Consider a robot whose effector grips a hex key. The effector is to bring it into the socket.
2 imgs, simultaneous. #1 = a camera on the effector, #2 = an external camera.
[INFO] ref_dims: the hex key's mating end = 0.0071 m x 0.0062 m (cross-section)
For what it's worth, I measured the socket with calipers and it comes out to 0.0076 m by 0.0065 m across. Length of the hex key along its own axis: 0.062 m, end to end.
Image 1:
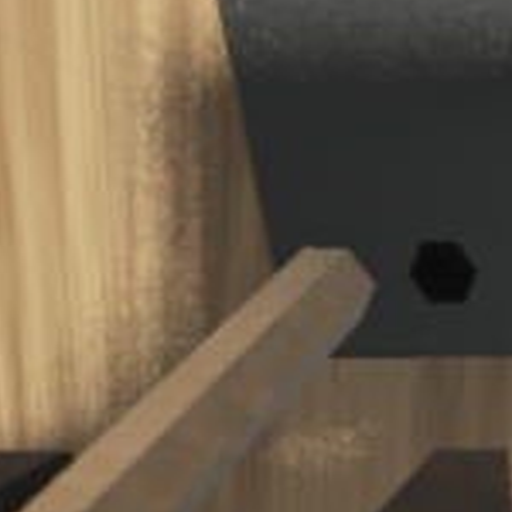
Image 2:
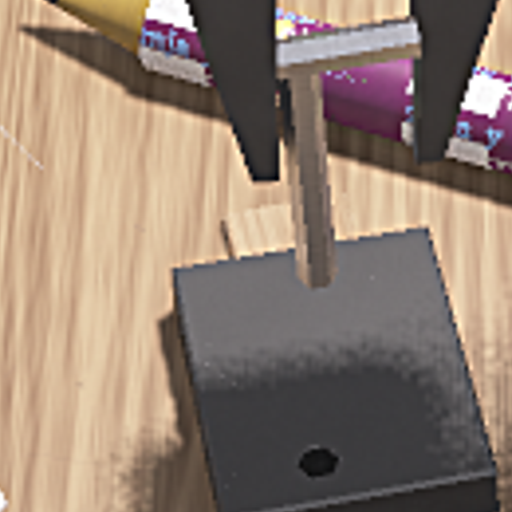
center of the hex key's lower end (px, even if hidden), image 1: (334, 282)
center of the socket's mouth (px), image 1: (442, 272)
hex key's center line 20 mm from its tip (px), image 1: (231, 387)
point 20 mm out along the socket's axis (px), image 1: (383, 334)
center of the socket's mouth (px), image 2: (318, 461)
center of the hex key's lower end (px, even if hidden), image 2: (318, 275)
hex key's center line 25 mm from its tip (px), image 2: (309, 184)
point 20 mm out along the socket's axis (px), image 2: (314, 387)
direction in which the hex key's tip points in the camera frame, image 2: [0.00, 0.72, 0.69]
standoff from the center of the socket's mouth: 37.2 mm
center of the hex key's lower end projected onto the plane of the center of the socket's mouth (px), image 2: (325, 416)
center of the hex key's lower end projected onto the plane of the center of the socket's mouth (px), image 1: (456, 175)
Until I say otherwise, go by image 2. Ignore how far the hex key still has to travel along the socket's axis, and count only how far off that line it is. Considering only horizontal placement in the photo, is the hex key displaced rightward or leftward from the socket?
It's displaced rightward.
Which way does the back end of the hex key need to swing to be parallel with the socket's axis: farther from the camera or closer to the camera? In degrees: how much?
5° farther
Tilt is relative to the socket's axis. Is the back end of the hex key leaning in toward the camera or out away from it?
toward
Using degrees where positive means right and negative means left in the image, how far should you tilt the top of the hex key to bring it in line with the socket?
2°
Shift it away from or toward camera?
Toward
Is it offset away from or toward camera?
Away
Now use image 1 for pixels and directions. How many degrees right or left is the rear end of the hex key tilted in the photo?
2° left.
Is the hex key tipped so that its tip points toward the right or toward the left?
Its tip points toward the right.
